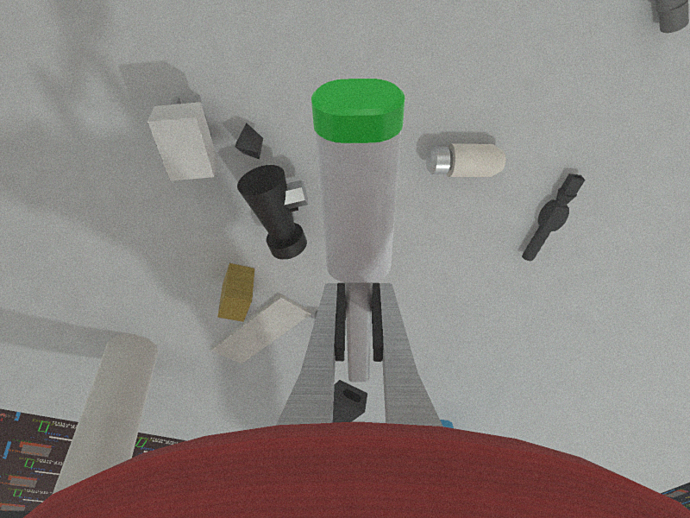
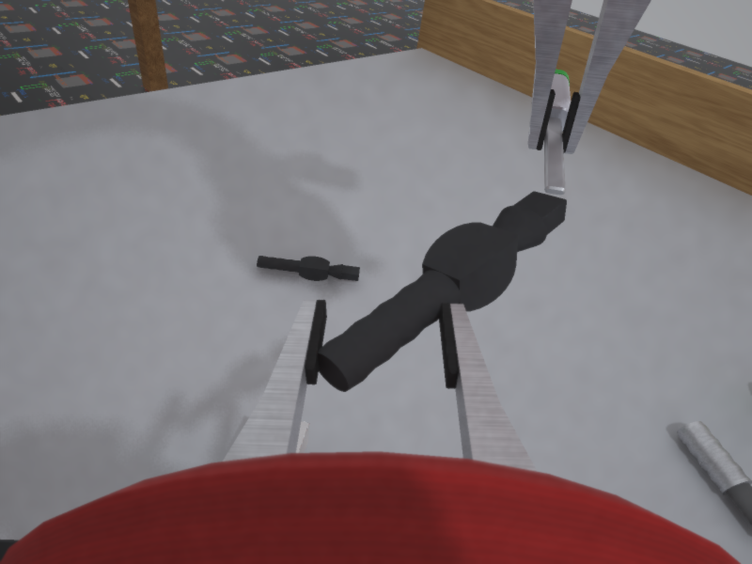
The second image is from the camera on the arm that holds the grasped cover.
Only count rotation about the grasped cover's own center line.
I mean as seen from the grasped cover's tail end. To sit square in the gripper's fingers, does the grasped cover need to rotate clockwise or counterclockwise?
Clockwise
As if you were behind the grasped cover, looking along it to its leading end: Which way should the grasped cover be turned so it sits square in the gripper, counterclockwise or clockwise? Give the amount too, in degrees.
Clockwise, 9.2 degrees
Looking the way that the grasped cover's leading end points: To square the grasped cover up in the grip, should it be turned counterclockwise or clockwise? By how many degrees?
Clockwise, 9.2 degrees
